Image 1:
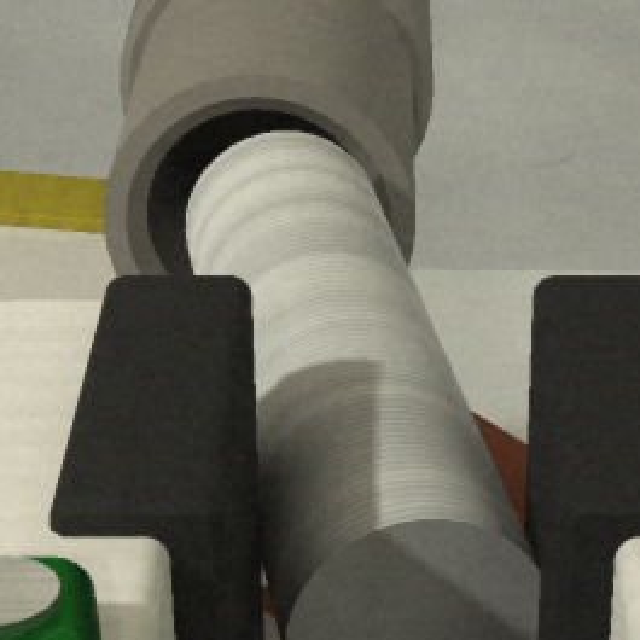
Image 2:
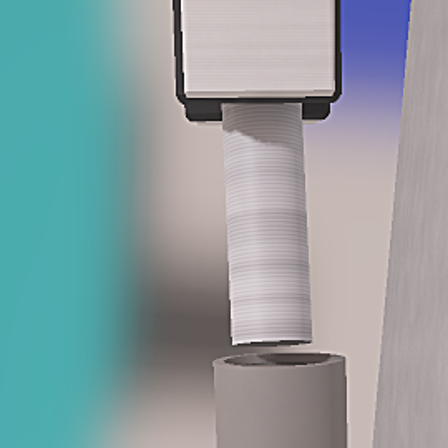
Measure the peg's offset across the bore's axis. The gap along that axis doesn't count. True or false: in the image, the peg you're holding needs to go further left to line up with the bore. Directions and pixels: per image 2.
False
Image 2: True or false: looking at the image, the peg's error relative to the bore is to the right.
False
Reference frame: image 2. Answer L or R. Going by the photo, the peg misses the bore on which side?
L
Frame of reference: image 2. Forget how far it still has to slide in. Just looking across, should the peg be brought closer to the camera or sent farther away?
closer
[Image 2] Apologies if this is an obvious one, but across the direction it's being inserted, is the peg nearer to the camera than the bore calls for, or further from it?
further
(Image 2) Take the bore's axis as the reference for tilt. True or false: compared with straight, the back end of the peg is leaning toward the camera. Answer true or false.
false
